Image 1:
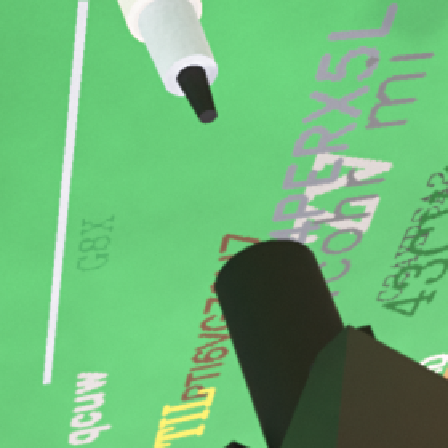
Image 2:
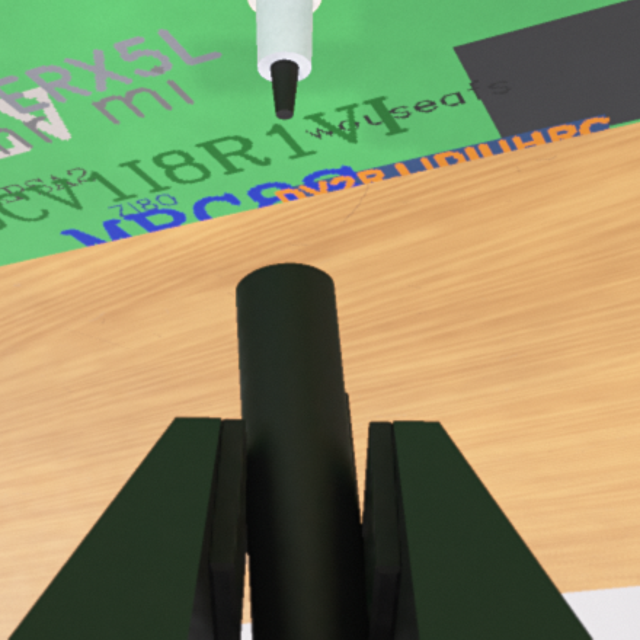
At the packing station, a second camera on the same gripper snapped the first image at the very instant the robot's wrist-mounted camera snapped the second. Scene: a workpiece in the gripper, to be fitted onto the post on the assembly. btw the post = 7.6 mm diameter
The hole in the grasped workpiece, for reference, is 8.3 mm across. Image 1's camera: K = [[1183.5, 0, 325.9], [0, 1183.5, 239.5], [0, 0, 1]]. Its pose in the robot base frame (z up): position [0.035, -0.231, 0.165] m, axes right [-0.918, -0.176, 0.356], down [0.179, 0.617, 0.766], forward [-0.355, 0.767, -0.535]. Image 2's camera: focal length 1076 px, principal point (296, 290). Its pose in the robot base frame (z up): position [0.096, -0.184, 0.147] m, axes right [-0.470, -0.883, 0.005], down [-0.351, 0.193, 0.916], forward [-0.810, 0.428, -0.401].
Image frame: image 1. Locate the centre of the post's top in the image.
(208, 116)
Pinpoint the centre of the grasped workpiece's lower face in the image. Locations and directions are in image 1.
(265, 274)
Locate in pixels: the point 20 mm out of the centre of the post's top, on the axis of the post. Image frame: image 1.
(263, 245)
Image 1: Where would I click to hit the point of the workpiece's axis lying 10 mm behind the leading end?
(292, 345)
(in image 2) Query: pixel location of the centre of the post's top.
(284, 114)
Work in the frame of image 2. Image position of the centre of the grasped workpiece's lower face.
(284, 287)
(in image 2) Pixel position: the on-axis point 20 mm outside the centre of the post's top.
(284, 258)
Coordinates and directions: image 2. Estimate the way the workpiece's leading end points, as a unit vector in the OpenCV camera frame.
[-0.07, -0.86, 0.50]
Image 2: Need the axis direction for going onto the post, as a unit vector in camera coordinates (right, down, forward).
[-0.01, -0.92, 0.40]
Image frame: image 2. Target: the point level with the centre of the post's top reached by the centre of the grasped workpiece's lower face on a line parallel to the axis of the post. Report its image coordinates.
(284, 107)
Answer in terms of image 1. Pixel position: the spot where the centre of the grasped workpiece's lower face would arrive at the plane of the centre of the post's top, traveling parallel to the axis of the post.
(197, 113)
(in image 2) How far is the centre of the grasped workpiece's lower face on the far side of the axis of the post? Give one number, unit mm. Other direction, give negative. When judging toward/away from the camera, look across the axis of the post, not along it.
-1.6
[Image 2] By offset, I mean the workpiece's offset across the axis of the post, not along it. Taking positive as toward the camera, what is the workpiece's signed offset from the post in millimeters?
+1.6 mm
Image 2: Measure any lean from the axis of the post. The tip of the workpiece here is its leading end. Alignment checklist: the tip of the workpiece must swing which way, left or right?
right
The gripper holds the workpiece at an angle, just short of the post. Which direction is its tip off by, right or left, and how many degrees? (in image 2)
Left, 3.6 degrees
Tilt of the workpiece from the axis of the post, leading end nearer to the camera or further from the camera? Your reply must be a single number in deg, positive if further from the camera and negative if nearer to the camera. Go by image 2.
6.7
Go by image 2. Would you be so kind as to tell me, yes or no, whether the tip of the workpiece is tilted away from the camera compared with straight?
Yes
